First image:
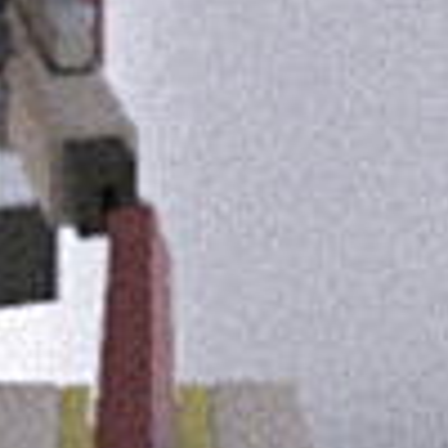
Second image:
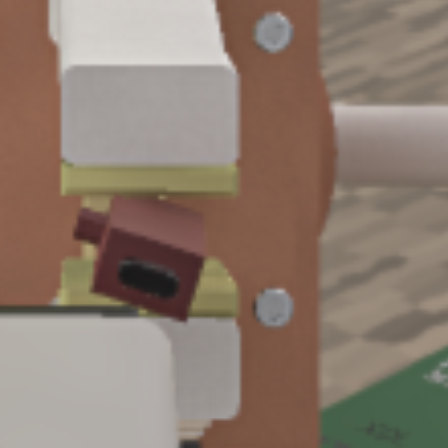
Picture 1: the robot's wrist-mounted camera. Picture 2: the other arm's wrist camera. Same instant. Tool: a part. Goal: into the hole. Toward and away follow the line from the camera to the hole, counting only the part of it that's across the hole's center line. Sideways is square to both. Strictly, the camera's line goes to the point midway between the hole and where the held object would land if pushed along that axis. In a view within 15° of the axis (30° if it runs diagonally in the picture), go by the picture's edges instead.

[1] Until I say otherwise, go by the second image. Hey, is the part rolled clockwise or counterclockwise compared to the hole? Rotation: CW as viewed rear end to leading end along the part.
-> Counterclockwise
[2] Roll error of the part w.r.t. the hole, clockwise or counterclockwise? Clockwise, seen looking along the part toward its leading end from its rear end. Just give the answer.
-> Counterclockwise
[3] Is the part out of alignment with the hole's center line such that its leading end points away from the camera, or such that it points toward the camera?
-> Toward
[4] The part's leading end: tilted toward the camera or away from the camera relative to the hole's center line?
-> Toward
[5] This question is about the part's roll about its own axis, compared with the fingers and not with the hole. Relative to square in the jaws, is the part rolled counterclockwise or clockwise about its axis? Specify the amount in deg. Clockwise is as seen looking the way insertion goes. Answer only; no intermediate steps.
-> Counterclockwise, 18°
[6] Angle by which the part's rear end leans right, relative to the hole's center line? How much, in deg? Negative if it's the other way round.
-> 1
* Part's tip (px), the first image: [141, 210]
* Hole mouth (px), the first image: [108, 201]
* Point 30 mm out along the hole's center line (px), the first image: [196, 362]
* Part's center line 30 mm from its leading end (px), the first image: [137, 380]
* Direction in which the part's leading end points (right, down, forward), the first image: [0.01, -0.31, 0.95]
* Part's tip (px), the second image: [148, 280]
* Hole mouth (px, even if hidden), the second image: [57, 360]
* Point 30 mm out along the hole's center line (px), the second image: [67, 180]
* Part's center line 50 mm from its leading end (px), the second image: [149, 233]
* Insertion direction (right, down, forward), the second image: [-0.02, 0.18, -0.98]
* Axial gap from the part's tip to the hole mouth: 11 mm
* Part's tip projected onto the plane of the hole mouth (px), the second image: [151, 356]
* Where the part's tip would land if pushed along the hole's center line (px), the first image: [110, 156]
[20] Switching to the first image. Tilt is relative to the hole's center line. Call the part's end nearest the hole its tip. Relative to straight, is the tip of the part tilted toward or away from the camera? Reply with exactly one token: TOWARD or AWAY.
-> AWAY
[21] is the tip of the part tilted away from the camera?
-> yes
